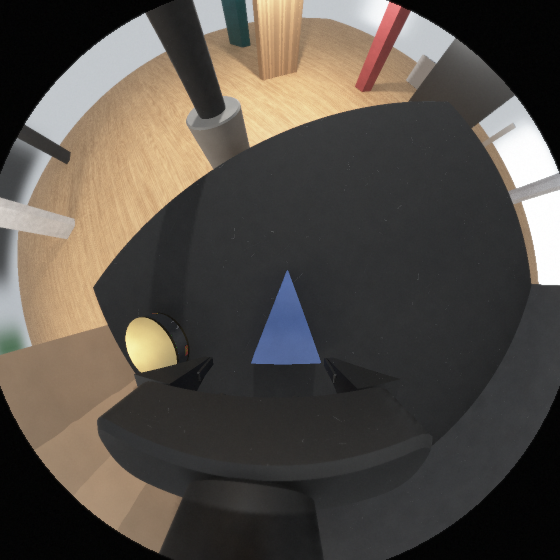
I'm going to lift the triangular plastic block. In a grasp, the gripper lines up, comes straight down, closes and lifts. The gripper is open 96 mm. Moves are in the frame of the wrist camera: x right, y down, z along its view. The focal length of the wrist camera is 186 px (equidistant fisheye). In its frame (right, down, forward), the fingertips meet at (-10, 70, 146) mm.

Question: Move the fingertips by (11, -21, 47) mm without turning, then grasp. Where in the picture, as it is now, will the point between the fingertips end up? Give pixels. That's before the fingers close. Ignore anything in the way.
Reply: (280, 326)

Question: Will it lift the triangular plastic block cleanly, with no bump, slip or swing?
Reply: Yes
